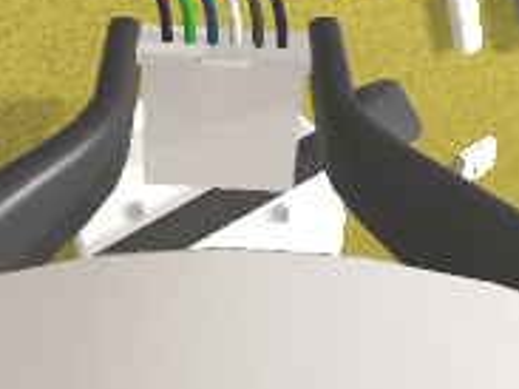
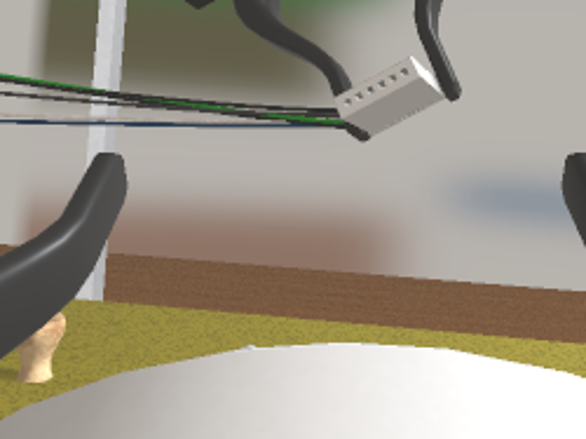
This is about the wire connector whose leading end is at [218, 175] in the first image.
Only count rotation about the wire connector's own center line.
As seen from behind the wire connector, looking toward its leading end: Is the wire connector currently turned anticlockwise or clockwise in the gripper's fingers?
clockwise
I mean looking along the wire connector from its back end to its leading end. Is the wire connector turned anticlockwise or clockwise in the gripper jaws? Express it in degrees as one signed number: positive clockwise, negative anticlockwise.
+2
